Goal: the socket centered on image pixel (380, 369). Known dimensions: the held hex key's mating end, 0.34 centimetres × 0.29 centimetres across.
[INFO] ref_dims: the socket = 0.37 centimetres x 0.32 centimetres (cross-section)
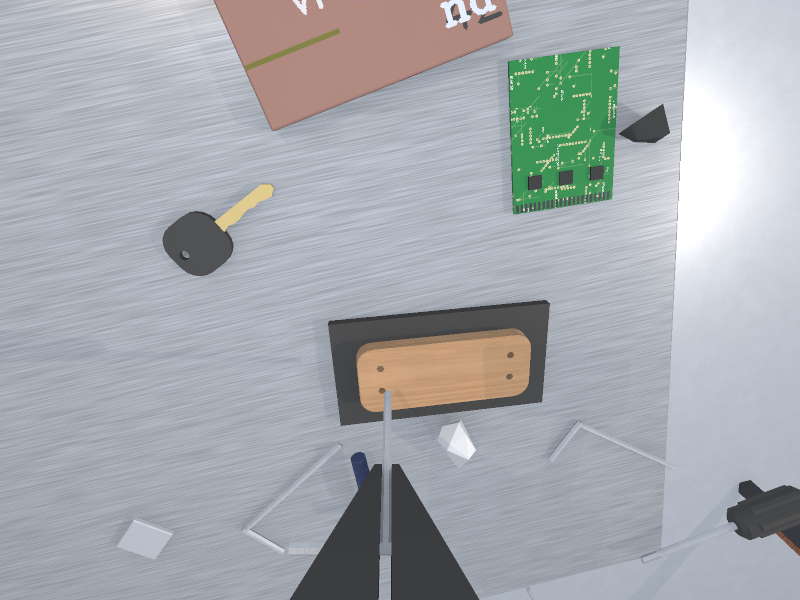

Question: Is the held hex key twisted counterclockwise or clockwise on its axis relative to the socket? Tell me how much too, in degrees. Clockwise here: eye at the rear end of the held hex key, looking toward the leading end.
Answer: Can't tell exactly from this view: probably between 25 degrees clockwise and 13 degrees counterclockwise. I'd look again from closer, or from another side.

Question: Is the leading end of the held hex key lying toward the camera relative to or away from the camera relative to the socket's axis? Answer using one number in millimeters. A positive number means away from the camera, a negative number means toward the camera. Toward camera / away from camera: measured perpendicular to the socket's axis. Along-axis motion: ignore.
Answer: 5

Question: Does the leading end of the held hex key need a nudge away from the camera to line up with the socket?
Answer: No

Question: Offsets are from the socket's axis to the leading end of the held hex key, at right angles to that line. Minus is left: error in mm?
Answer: 2 mm

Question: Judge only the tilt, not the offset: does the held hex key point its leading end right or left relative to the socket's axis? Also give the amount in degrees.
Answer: Right, 6 degrees
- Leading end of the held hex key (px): (387, 392)
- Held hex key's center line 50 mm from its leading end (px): (386, 477)
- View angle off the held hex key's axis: 34 degrees
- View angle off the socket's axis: 31 degrees
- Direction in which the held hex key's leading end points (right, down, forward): [-0.02, -0.37, 0.93]
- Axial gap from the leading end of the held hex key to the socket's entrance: 13 mm
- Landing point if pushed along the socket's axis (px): (385, 377)
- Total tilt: 6 degrees
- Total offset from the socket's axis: 5 mm
